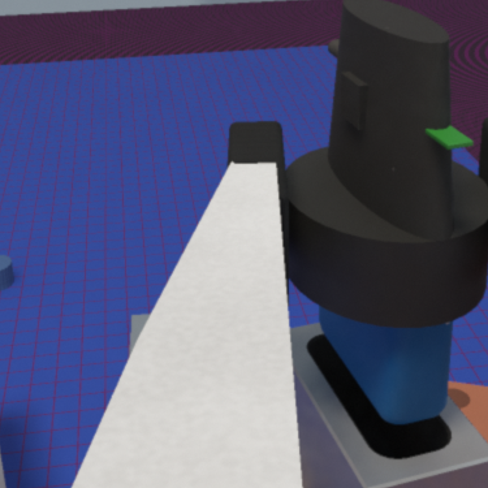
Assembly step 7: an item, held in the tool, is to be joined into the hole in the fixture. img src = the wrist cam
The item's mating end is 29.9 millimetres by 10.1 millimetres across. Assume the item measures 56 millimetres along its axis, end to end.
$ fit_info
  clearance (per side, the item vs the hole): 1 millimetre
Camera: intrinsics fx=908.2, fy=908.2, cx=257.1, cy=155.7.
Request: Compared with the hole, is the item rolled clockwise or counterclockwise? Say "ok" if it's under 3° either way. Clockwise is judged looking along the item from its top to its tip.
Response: ok
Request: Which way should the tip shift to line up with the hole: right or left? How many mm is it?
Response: 0 mm
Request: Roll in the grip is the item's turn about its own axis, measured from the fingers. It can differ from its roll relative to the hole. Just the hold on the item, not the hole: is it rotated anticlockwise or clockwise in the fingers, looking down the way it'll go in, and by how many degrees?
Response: Anticlockwise, 17°
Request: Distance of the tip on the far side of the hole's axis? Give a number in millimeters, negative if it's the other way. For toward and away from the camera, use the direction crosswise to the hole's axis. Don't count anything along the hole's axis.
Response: 1
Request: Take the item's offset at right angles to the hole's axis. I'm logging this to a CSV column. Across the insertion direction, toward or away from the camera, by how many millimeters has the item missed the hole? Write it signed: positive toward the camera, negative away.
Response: -1
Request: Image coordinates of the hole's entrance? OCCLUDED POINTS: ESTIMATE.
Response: [373, 386]
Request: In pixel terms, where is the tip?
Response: [377, 364]
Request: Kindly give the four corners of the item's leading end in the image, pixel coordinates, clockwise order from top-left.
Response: [316, 322], [368, 312], [449, 413], [389, 427]
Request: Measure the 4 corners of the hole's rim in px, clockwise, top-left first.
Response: [302, 339], [367, 326], [458, 443], [381, 462]
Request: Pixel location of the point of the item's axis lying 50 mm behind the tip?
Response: [390, 59]
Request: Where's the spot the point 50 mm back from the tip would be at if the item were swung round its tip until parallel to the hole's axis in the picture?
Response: [390, 59]
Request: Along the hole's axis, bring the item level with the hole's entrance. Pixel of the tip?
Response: [376, 383]
